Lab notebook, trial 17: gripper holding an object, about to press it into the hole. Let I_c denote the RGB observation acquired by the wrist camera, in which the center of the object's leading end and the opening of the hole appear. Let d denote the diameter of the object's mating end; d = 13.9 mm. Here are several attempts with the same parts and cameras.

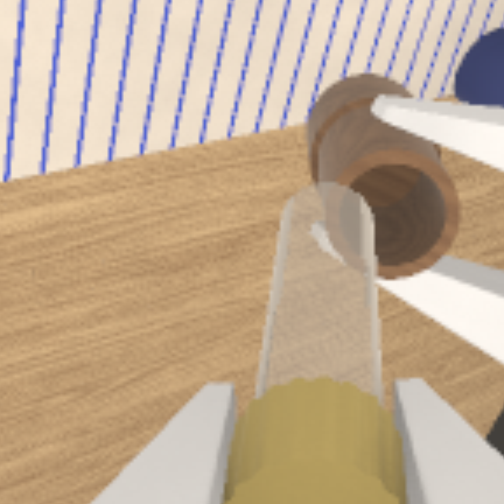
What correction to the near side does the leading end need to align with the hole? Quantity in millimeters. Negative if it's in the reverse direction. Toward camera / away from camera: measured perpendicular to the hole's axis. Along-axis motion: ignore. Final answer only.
-5.3
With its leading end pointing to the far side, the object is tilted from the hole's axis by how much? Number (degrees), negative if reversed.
-4
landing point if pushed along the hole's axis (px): (324, 199)
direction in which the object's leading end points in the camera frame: [0.00, -0.40, 0.92]

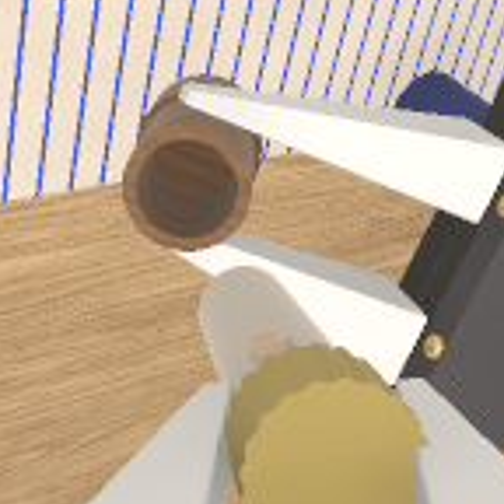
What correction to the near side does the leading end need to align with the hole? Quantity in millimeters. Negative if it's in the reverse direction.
10.6
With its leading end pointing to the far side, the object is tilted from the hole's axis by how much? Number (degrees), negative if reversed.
9
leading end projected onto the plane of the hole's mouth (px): (247, 260)
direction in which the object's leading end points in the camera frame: [-0.21, -0.13, 0.97]

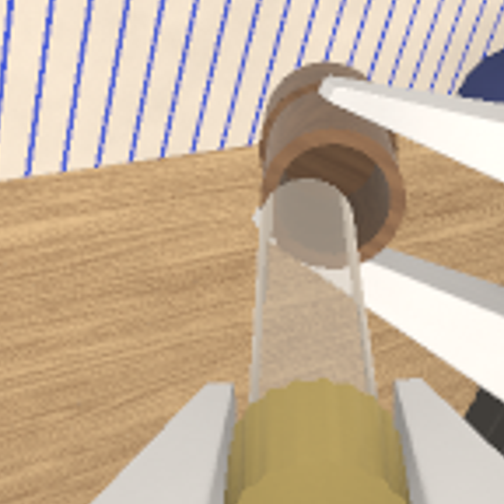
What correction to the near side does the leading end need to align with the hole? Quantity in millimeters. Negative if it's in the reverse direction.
2.0
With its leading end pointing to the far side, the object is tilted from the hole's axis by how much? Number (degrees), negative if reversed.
-7
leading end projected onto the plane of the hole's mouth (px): (306, 214)
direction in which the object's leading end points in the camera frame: [-0.05, -0.41, 0.91]

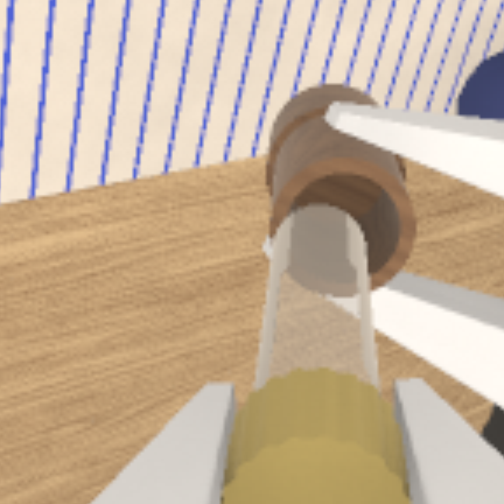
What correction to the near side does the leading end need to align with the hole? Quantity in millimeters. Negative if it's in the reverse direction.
2.3
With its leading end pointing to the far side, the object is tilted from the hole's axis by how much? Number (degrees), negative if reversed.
-2
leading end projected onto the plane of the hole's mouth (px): (319, 245)
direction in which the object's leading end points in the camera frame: [-0.02, -0.33, 0.94]

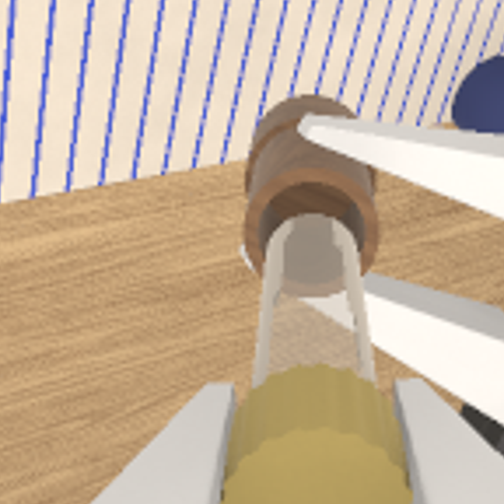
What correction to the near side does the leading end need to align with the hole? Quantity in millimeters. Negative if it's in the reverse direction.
0.0
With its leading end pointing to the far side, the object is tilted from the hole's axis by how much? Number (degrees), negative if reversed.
0
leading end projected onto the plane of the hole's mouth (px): (311, 234)
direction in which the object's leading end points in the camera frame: [-0.04, -0.30, 0.95]

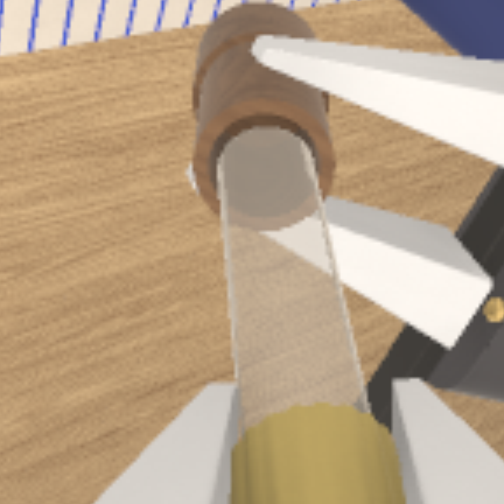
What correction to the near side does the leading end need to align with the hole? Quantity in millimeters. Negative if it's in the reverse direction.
-4.4
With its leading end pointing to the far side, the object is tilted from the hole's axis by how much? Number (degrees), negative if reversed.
-9
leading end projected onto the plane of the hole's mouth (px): (263, 140)
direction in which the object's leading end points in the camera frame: [-0.15, -0.56, 0.81]

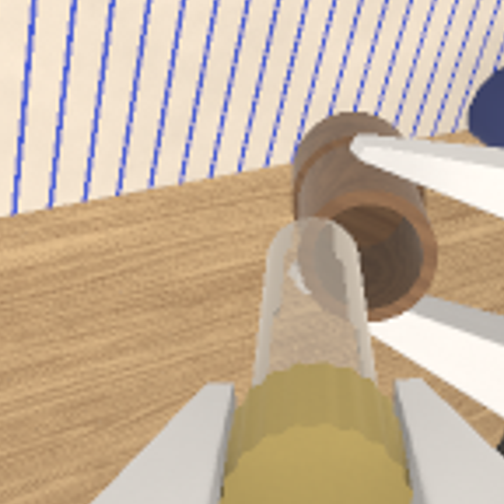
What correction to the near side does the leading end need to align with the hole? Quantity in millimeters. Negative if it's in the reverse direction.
-2.6
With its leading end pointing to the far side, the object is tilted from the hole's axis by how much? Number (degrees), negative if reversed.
1
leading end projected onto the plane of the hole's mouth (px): (312, 247)
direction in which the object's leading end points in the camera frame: [-0.04, -0.29, 0.96]

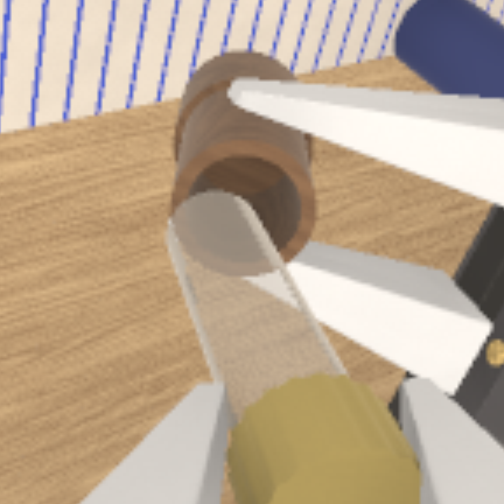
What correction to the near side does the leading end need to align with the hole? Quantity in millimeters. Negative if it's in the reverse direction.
2.4
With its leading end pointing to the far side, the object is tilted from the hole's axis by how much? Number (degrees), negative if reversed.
0
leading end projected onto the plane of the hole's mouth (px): (213, 223)
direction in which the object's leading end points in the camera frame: [-0.28, -0.37, 0.89]
